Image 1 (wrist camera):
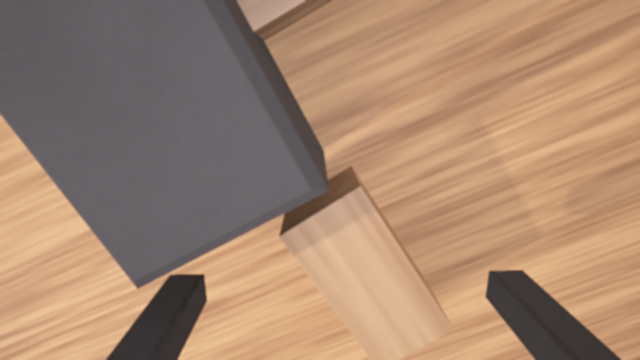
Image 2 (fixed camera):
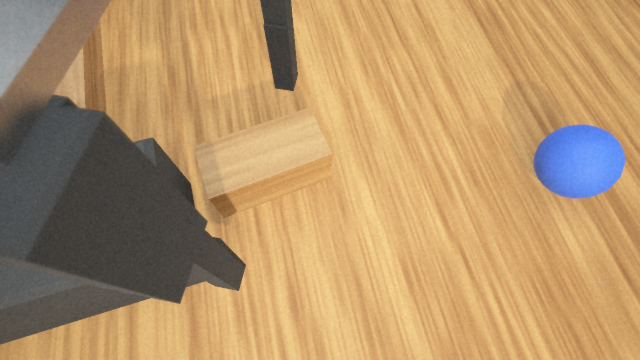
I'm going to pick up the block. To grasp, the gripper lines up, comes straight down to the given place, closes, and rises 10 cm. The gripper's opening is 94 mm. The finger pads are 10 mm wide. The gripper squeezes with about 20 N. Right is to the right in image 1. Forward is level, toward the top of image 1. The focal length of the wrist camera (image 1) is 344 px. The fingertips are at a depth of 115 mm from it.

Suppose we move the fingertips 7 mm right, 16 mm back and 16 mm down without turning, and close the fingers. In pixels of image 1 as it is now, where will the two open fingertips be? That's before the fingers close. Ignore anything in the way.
(241, 299) and (479, 296)

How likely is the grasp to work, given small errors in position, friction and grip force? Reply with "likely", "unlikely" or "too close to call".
likely

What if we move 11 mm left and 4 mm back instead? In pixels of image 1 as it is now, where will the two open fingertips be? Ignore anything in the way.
(174, 296) and (452, 293)
